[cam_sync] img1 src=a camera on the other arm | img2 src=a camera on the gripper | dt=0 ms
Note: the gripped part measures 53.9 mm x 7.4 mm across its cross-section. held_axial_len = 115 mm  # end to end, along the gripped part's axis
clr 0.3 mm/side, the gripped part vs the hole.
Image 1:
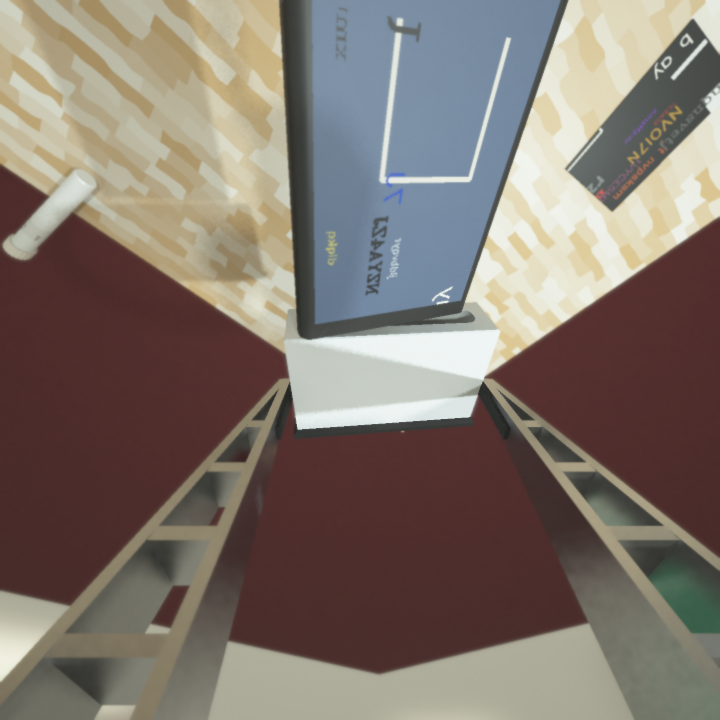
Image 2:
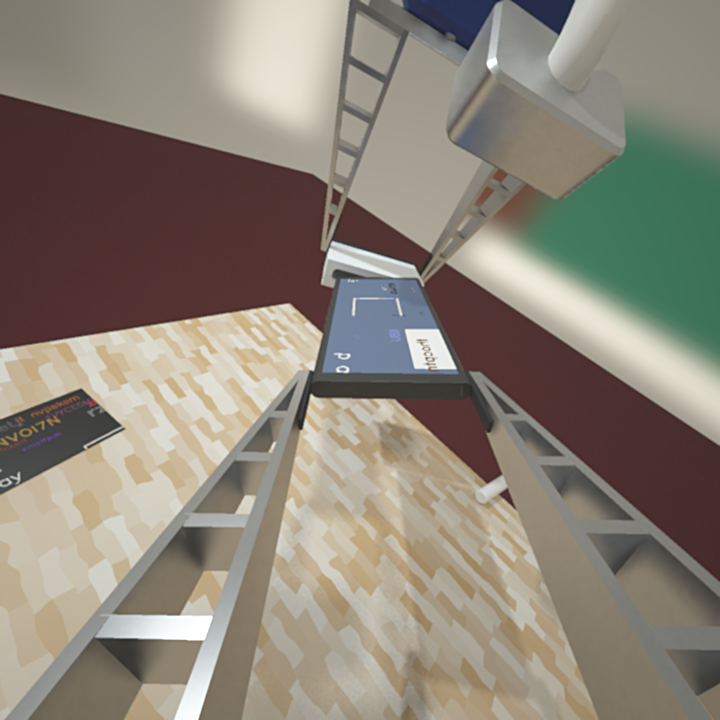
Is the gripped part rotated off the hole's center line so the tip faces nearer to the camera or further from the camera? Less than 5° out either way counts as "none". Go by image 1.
none
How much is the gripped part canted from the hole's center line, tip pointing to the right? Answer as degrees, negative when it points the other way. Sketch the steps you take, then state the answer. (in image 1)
Tip at [385, 318]
50 mm back along its center line: [420, 109]
If it were straight, that would be at [403, 108]
The difference has a component of 16.6 px to the right
At about 4.99 px/mm, that's 16.6 / 4.99 = 3.3 mm
Its rear end leans asin(3.3 / 50) = 4° that way, so its tip points to the left
Answer: -4
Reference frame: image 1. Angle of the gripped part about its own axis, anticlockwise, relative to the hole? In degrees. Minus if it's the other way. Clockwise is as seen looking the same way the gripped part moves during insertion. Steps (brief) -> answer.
Across its tip, its midline runs from [298, 333] to [458, 306]
Matched to the hole, that would run from [295, 318] to [469, 319]
So it's rolled about 16° anticlockwise
Answer: 16
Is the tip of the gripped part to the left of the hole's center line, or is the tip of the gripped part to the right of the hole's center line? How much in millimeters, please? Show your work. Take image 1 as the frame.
Tip at [385, 318], hole at [390, 319]
Gap along the axis ≈ 1.9 mm
Pushed straight in, it lands at [385, 324]
Its miss has a component of 4.1 px to the left
Scale that way ≈ 3.24 px/mm
Offset = 4.1 / 3.24 = 1.3 mm
Answer: 1.3 mm left
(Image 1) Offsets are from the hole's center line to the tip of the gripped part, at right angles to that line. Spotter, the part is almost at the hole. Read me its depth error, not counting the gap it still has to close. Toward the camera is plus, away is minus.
+3.3 mm
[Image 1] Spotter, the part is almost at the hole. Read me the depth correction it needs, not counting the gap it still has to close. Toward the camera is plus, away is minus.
-3.3 mm
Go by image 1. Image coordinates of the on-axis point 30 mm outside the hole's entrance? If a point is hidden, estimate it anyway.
[399, 217]
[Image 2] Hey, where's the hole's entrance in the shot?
[373, 285]
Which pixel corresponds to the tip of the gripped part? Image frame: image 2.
[377, 282]
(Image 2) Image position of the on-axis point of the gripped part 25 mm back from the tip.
[379, 296]
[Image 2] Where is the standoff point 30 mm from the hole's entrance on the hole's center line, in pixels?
[376, 305]
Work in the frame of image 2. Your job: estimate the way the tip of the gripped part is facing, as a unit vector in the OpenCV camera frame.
[0.01, -0.52, 0.85]
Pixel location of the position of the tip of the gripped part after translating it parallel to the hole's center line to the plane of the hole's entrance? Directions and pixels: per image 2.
[377, 281]
